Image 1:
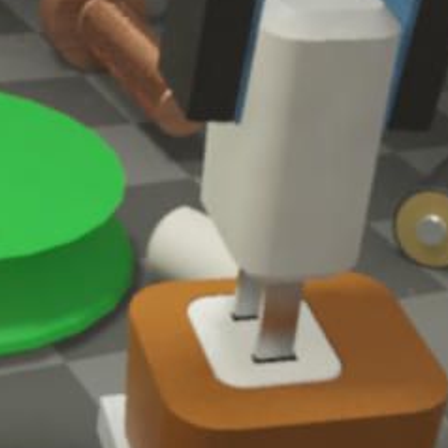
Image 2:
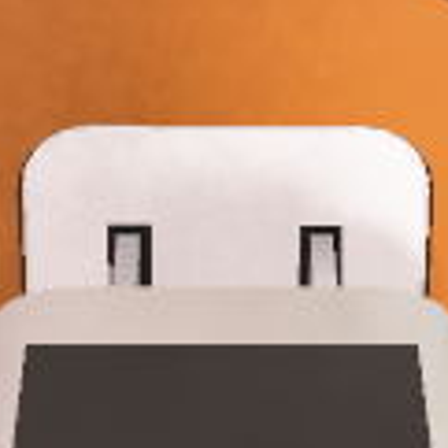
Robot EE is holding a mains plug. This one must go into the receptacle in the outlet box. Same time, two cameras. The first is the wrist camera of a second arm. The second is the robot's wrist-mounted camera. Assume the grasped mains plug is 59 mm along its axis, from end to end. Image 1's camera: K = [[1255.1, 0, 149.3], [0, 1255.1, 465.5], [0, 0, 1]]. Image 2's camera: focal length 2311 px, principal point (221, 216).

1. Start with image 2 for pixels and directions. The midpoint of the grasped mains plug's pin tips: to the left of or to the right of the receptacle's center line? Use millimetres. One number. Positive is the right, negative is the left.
0

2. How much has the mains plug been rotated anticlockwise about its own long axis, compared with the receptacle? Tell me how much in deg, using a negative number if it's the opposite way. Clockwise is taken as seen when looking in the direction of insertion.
0

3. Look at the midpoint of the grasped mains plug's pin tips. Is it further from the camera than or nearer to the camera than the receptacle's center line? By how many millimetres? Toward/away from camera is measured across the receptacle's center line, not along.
0 mm
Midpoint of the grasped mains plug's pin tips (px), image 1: (262, 335)
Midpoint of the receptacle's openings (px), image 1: (263, 336)
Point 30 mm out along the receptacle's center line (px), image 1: (285, 172)
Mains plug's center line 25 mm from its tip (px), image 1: (280, 200)
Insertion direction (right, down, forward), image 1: [-0.05, 0.77, 0.64]
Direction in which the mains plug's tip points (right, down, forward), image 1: [-0.06, 0.77, 0.64]
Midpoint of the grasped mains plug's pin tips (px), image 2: (224, 274)
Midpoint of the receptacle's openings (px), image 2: (225, 276)
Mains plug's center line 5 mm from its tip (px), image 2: (224, 310)
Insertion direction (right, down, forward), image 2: [0.01, -0.43, 0.90]
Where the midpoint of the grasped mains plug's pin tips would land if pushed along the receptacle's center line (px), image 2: (224, 273)
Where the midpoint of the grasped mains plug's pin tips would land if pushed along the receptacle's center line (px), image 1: (261, 336)
